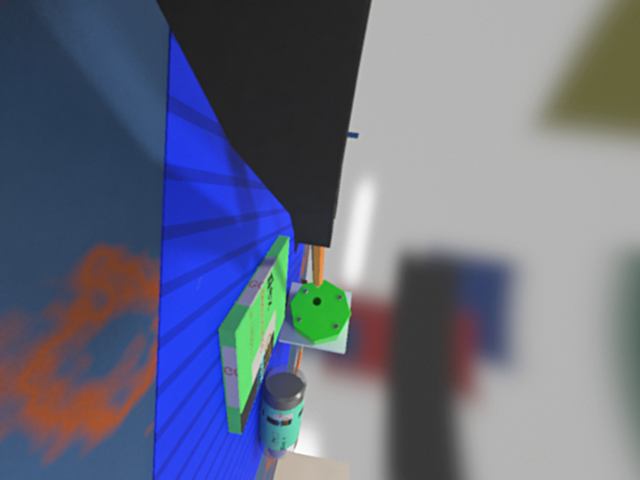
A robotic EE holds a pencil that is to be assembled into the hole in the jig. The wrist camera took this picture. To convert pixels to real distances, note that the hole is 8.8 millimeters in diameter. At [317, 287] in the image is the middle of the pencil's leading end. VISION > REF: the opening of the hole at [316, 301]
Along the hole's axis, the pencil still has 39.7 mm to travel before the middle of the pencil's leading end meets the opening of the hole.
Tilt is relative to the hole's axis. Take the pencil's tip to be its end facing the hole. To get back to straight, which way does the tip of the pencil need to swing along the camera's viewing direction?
Toward the camera
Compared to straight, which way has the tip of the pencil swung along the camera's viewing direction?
Away from the camera
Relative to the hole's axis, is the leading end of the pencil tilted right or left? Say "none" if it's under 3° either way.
none
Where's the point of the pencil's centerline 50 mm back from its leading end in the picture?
[317, 265]
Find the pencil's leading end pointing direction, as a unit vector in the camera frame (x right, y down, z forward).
[-0.01, 0.46, 0.89]
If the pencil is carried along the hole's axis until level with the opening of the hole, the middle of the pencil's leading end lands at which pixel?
[317, 301]
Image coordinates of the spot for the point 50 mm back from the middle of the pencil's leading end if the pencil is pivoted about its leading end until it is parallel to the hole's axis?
[318, 262]
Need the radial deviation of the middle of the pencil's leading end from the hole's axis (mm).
0 mm
